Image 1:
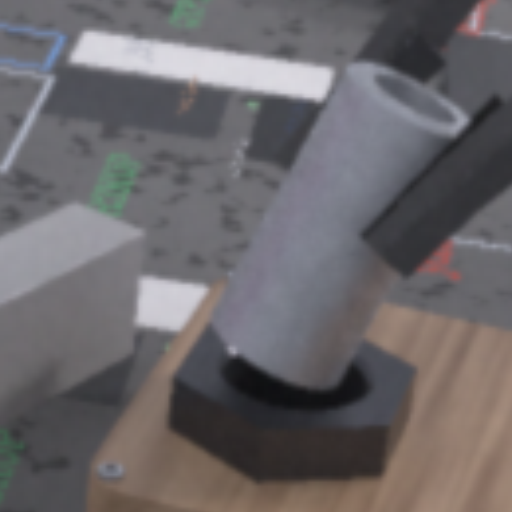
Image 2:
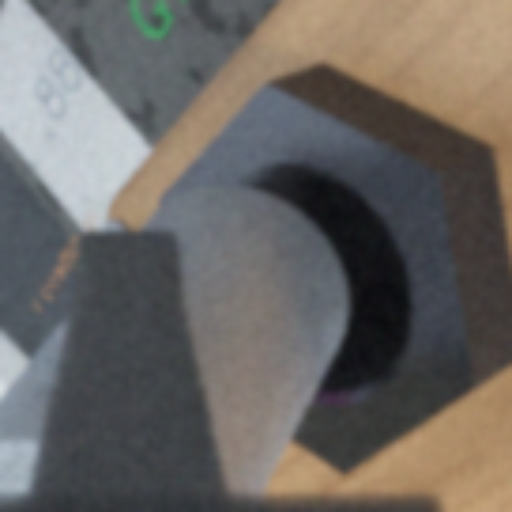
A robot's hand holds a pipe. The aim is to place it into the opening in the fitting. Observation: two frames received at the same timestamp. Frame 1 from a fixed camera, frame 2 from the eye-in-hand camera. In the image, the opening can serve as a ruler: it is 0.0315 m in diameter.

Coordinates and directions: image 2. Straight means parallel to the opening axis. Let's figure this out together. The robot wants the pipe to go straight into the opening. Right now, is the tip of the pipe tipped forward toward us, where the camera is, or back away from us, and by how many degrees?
Back away from us, 14.9 degrees.
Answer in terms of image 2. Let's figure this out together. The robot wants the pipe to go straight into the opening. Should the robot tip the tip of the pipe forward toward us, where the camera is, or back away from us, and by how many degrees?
Forward toward us, 14.9 degrees.
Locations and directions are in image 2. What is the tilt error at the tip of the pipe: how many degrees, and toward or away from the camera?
14.9° away from the camera
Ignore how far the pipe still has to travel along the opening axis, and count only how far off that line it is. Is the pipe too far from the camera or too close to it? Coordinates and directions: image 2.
Too far from the camera, by 5.3 mm.
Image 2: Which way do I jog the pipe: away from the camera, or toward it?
toward
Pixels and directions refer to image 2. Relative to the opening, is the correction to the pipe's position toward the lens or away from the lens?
Toward the lens
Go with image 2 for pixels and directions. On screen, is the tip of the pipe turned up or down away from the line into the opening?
up
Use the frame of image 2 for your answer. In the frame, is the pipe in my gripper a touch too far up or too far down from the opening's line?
up
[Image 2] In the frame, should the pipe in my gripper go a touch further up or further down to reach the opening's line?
down
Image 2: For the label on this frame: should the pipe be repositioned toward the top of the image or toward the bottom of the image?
Bottom
